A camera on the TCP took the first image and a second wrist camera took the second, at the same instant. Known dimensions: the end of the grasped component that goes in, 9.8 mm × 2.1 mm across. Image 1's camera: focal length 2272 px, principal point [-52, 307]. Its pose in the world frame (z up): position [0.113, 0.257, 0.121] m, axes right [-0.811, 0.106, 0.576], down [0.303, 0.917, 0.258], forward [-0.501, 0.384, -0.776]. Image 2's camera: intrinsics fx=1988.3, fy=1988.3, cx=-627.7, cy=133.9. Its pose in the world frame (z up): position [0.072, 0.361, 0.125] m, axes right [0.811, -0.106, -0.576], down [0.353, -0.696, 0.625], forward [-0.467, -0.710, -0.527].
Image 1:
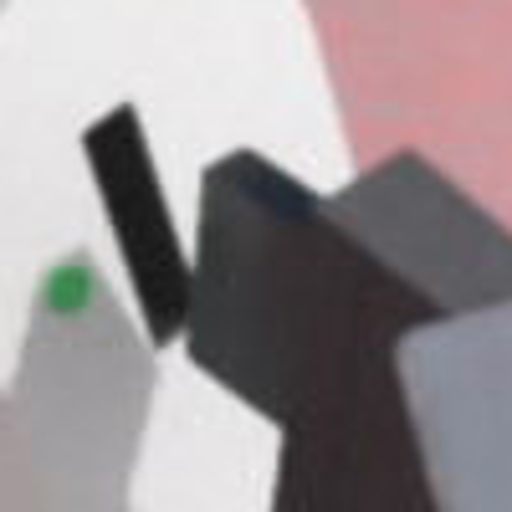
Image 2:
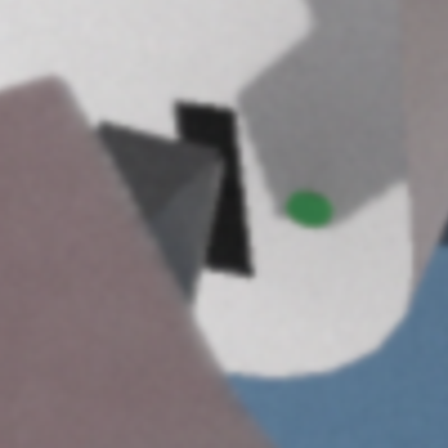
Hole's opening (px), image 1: [144, 228]
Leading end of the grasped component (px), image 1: [210, 252]
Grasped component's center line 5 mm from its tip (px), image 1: [309, 322]
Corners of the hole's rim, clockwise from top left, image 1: [83, 136], [129, 104], [200, 315], [158, 347]
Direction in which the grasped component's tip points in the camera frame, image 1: [-0.65, -0.52, 0.56]
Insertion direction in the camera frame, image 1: [-0.58, -0.26, 0.78]
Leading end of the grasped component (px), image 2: [183, 246]
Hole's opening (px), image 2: [214, 191]
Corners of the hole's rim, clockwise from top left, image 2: [177, 103], [230, 110], [249, 275], [198, 265]
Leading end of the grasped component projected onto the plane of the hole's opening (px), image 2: [213, 191]
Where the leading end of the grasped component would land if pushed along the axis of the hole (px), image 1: [144, 228]
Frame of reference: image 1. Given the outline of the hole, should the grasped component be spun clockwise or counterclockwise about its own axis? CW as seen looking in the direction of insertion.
Counterclockwise
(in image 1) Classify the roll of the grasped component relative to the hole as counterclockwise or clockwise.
Clockwise
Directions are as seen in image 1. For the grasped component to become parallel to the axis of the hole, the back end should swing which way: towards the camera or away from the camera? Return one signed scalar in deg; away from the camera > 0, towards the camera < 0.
-15.0
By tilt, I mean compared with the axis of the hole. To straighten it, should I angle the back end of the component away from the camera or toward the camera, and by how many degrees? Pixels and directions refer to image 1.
Toward the camera, 15.0 degrees
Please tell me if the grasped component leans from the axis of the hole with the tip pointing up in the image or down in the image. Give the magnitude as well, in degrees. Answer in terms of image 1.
Up, 13.6°
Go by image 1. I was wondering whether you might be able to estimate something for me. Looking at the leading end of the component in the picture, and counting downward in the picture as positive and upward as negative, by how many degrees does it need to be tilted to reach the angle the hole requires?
+13.6°
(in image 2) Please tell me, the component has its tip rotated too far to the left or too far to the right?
Too far to the right.
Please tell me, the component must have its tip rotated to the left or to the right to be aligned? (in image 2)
To the left.
